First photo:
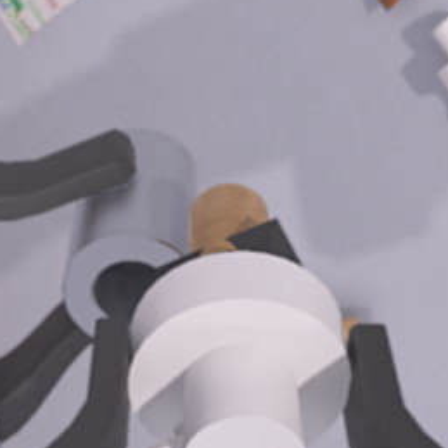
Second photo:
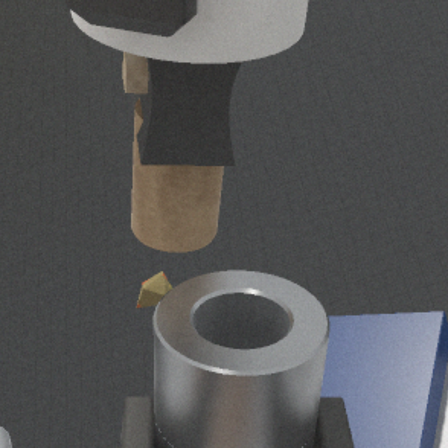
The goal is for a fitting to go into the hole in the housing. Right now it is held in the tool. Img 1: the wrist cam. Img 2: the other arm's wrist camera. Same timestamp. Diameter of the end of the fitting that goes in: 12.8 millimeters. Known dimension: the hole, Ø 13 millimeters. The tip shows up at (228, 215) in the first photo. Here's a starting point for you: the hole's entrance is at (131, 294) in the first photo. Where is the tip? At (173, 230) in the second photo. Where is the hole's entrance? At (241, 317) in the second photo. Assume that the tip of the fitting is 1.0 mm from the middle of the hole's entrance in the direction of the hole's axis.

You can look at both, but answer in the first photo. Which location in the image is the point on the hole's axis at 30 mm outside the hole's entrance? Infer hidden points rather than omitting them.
(123, 408)
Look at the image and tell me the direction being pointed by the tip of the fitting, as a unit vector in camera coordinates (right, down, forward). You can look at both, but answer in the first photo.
[-0.01, -0.66, 0.75]
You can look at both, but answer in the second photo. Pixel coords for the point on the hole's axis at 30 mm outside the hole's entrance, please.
(256, 97)
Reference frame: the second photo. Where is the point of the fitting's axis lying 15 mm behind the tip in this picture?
(180, 134)
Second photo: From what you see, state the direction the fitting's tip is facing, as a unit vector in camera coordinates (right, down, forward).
[-0.06, 0.72, 0.70]
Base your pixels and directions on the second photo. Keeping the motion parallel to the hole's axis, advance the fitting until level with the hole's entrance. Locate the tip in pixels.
(173, 235)
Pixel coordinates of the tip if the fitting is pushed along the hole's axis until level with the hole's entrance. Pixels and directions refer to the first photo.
(228, 212)
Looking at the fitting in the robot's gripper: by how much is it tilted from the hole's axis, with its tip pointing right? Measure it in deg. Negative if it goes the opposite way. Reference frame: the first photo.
-0.7
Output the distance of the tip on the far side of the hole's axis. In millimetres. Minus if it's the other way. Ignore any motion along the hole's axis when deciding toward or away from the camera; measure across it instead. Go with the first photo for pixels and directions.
-16.2
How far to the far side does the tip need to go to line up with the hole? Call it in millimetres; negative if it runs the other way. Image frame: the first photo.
16.2
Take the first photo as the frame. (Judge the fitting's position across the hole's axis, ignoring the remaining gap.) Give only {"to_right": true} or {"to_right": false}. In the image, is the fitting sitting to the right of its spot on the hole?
{"to_right": true}
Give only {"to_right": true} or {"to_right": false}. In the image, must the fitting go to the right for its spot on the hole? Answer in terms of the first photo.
{"to_right": false}
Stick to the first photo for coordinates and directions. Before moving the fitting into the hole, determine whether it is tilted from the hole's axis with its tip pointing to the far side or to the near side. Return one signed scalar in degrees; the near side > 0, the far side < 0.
3.0
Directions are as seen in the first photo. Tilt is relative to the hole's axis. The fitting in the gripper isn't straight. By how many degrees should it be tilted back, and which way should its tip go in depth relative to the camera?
3.0°, tip away from the camera
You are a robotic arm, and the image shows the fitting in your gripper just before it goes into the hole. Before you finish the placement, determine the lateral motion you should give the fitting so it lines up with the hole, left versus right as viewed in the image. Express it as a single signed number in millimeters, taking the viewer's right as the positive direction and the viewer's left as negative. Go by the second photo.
+10.0 mm
